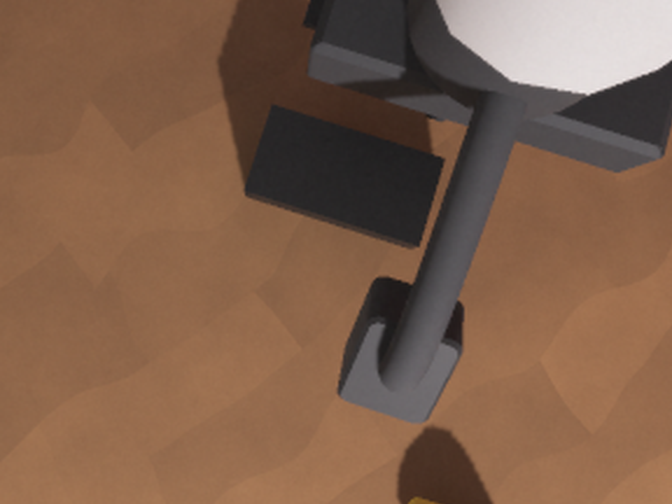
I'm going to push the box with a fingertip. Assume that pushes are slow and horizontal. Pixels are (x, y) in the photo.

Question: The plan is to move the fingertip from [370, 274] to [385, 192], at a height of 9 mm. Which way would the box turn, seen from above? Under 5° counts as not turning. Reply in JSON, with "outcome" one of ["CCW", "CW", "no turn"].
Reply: {"outcome": "CCW"}
